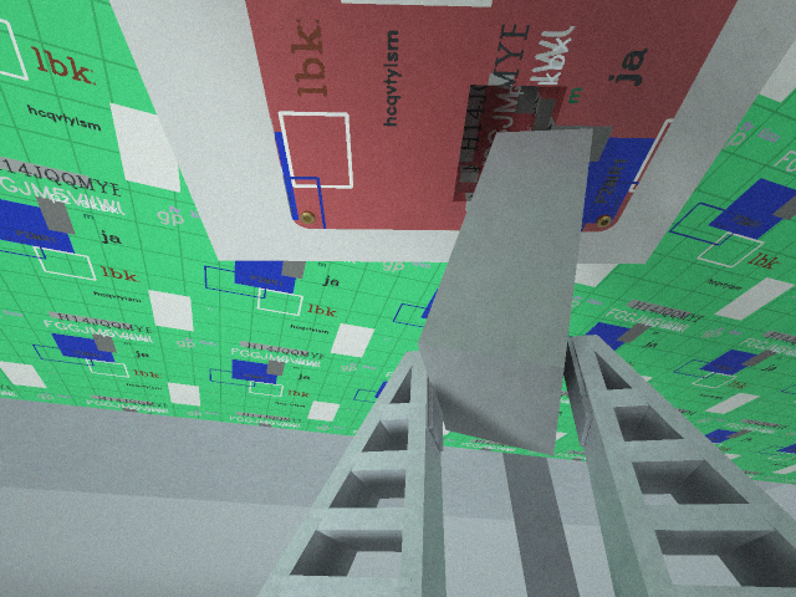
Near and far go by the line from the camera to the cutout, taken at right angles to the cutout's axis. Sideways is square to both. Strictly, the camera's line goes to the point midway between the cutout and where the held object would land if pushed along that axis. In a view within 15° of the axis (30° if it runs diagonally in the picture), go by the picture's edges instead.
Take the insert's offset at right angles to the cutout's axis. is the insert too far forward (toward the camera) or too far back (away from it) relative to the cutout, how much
too far back, 8.0 mm
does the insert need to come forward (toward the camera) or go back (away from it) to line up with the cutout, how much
forward, 8.0 mm
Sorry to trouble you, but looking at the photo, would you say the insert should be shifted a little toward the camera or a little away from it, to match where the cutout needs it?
toward
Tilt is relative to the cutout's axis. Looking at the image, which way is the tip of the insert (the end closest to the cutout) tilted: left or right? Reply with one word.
right
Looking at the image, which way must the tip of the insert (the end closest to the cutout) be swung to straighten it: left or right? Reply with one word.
left
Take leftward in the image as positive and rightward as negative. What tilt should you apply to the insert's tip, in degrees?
18.9°
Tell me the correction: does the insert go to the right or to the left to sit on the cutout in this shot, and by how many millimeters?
To the left, 5.7 millimeters
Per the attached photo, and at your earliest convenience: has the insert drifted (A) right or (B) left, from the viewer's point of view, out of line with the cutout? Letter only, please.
A
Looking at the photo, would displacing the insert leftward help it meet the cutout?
Yes
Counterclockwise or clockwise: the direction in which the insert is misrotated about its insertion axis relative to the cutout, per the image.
counterclockwise
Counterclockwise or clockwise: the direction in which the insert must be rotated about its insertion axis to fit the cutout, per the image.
clockwise
